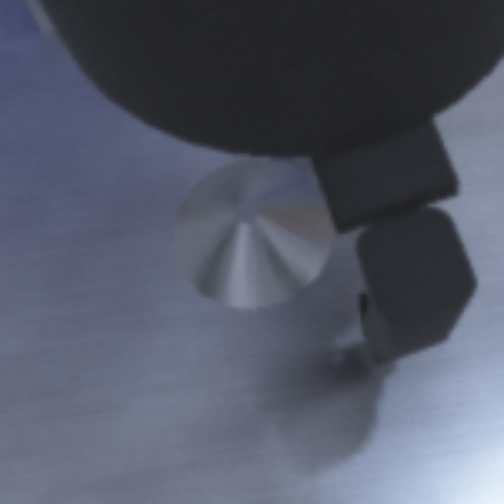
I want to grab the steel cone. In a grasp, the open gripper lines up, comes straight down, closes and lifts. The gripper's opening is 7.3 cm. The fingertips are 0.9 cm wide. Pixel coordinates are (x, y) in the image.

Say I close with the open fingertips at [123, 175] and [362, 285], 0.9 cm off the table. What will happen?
It slips out of the fingers as they lift.
